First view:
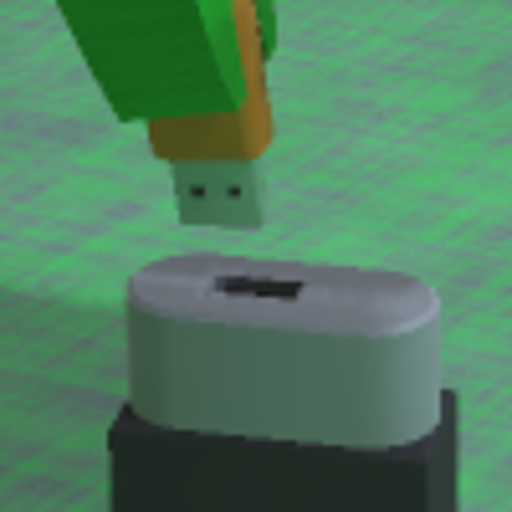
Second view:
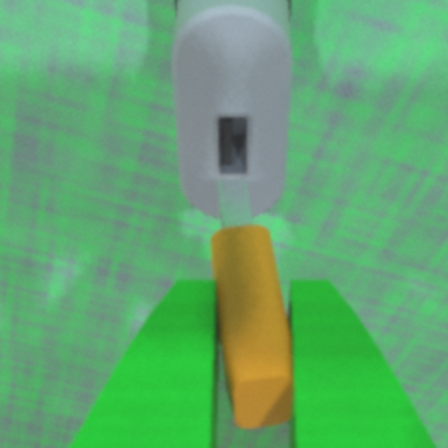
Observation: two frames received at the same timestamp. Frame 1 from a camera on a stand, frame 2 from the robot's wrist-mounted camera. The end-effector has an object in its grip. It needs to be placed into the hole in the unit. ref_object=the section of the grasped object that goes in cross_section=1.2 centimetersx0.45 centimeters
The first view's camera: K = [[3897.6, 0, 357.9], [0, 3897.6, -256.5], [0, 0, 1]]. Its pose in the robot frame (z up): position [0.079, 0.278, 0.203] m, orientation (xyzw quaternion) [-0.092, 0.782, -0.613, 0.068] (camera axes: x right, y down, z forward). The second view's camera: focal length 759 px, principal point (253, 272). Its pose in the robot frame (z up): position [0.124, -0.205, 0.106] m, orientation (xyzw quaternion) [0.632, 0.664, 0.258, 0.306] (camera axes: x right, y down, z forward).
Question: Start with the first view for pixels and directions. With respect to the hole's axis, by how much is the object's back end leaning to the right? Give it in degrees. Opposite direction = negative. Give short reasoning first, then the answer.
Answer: Tip at (225, 218)
10 mm back along its center line: (215, 157)
If it were straight, that would be at (223, 153)
The difference has a component of 8.4 px to the left
At about 7.23 px/mm, that's 8.4 / 7.23 = 1.2 mm
Its back end leans asin(1.2 / 10) = 7° that way, so its tip points to the right
Answer: -7
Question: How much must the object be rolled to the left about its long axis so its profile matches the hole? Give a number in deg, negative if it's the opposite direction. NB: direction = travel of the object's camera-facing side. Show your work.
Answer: Across its tip, its midline runs from (184, 218) to (267, 218)
Matched to the hole, that would run from (184, 218) to (266, 219)
So it's rolled about 1° to the right
Answer: 1
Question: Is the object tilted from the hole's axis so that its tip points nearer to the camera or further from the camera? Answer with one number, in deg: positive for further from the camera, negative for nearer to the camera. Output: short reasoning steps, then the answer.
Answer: Tip at (225, 218)
10 mm back along its center line: (215, 157)
If it were straight, that would be at (223, 153)
The difference has a component of 3.0 px nearer to the camera
At about 3.04 px/mm, that's 3.0 / 3.04 = 1.0 mm
Its back end leans asin(1.0 / 10) = 6° that way, so its tip points further from the camera
Answer: 6
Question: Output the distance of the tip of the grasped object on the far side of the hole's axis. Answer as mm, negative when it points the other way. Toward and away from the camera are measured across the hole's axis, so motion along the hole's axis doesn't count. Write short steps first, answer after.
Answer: The first view: tip at (225, 218), hole at (256, 287)
The second view: tip at (231, 203), hole at (232, 146)
Let g be the gap along the axis, d the offset away from the first view's camera, and s the offset to the right in the first view
s ≈ -4.1 mm
In the first view it looks 9.6 mm out along the axis: 0.89 g + 0.45 d = 9.6
In the second view it looks 0.0 mm across the axis (right is positive): -0.96 d - 0.28 s = 0.0
Solving: g = 10.2 mm, d = 1.2 mm
Answer: 1.2
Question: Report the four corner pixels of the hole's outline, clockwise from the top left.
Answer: (217, 275), (304, 283), (295, 299), (207, 291)
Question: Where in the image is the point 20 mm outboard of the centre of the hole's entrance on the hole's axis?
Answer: (253, 156)
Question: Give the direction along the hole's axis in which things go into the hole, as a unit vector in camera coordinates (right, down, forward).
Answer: [0.01, 0.95, 0.32]
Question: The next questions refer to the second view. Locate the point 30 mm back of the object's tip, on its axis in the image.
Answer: (255, 351)
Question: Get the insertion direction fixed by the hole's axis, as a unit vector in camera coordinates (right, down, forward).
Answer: [-0.01, -0.73, 0.68]
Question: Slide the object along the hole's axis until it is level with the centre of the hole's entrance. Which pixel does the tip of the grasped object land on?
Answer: (232, 165)
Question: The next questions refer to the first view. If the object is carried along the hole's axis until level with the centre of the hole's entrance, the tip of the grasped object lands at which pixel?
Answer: (227, 284)
